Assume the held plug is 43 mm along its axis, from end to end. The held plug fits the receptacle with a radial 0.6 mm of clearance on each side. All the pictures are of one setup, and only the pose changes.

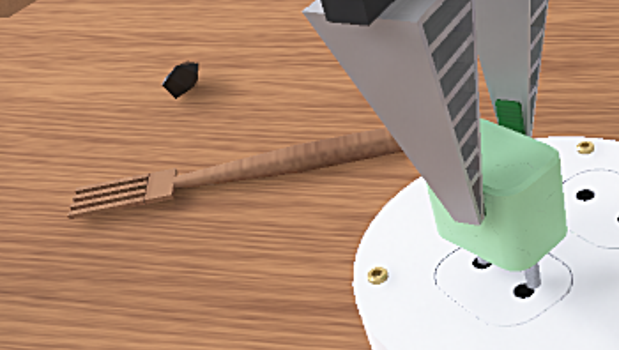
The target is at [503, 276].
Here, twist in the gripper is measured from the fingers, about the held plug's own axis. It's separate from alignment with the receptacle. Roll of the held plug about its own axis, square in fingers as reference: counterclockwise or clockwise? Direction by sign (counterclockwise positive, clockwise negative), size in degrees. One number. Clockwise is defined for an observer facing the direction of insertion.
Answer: -19
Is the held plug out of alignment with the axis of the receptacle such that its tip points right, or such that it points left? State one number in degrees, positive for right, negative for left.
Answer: 0
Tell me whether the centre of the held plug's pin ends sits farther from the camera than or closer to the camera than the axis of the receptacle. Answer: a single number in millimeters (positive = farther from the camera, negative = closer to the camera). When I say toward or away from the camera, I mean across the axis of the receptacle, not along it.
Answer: -2.0
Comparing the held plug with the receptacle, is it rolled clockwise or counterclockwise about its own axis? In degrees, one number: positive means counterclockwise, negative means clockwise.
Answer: 8

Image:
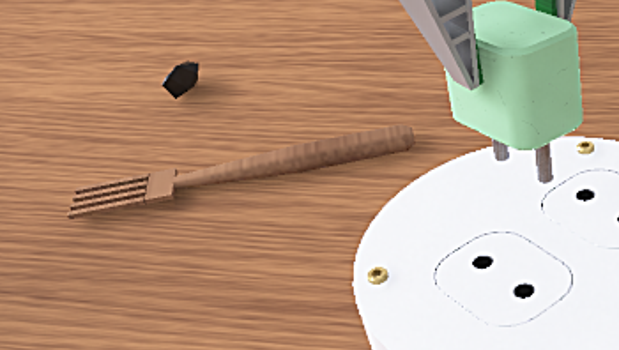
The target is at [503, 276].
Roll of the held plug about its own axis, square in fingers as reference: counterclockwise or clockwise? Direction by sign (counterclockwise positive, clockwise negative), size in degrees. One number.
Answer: 0
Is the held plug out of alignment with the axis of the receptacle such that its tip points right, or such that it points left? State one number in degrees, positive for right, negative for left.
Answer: -1
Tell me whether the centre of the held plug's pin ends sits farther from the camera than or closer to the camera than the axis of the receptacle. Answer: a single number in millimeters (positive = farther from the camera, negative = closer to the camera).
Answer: 11.8
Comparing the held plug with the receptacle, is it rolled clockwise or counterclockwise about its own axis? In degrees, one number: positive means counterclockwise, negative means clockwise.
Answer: 0

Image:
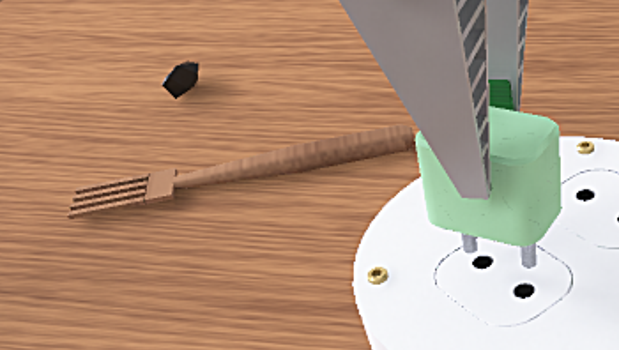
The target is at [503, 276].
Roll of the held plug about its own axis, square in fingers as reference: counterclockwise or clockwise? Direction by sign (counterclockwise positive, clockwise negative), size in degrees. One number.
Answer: -12
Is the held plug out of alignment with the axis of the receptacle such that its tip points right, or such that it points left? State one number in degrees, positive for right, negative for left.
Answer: -3
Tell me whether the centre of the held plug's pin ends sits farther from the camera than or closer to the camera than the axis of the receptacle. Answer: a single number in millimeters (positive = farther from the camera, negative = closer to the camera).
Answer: 0.0
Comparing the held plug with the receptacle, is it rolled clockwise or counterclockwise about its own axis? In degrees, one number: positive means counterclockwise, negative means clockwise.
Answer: 24

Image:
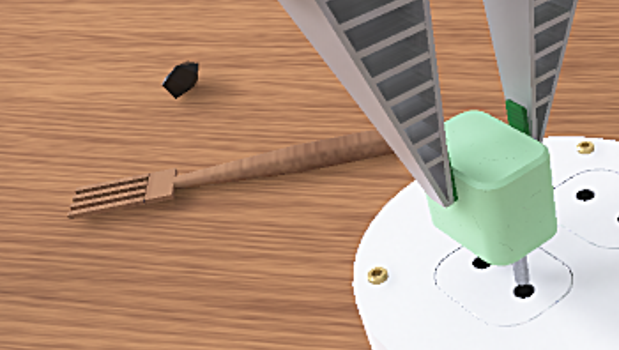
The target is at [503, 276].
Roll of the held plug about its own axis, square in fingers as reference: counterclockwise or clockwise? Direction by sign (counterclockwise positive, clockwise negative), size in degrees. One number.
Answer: 0
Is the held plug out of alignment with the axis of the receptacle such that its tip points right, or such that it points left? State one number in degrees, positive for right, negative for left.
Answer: 0
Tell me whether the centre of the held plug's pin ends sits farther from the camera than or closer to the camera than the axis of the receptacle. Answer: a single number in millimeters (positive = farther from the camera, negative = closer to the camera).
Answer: 0.0
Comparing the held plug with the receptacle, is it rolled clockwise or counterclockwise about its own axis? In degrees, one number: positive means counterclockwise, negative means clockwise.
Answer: 0

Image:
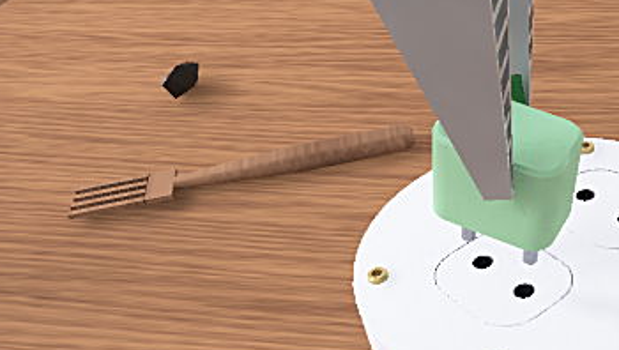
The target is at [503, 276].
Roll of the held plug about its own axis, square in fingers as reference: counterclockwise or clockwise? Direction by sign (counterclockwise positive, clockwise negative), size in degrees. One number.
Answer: -16
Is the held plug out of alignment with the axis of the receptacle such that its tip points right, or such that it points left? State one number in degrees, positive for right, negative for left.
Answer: -10
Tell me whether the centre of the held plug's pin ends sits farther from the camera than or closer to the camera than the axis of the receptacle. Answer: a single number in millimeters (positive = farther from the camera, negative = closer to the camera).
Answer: -3.6
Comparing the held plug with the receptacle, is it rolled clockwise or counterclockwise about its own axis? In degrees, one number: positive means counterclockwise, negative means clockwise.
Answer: 25

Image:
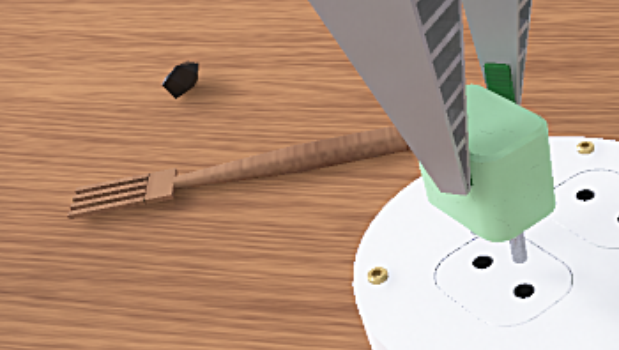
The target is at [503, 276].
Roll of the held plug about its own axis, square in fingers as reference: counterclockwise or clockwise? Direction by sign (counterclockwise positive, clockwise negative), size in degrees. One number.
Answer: -29
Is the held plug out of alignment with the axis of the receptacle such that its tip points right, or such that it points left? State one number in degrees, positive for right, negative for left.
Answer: 0
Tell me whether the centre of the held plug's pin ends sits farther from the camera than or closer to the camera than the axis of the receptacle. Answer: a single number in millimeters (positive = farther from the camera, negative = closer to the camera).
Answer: 0.2
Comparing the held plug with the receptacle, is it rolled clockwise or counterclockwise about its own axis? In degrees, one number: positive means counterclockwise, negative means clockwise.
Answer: 0

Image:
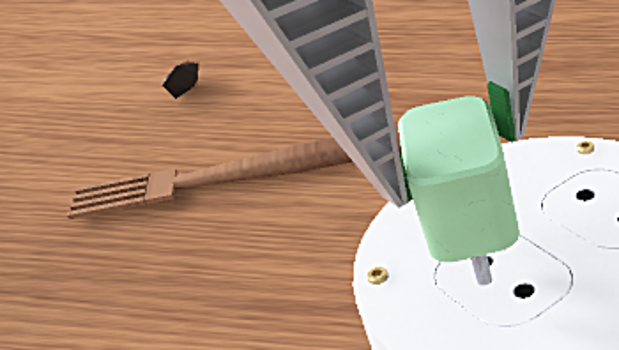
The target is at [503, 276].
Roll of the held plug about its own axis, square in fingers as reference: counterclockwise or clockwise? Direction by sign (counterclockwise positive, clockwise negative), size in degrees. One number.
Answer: -31
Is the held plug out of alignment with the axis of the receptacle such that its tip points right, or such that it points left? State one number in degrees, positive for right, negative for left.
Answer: 2
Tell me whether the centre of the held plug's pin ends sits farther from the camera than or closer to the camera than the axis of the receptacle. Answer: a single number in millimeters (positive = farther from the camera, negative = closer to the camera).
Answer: -3.9
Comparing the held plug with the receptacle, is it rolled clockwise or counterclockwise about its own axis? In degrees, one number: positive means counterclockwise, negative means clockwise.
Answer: -31

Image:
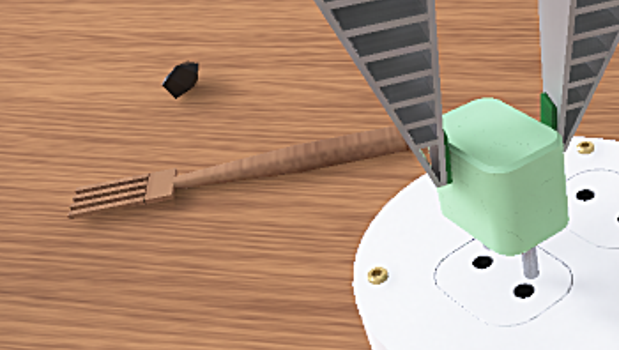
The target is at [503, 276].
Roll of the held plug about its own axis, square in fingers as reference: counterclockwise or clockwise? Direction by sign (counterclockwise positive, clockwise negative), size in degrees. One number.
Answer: 17
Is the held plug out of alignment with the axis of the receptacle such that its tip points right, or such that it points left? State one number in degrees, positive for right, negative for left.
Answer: -1
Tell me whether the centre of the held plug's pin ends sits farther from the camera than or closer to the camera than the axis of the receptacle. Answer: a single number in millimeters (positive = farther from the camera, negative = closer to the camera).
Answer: -4.6
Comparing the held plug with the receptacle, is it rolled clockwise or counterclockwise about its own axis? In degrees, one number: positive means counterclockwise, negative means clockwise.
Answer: -2
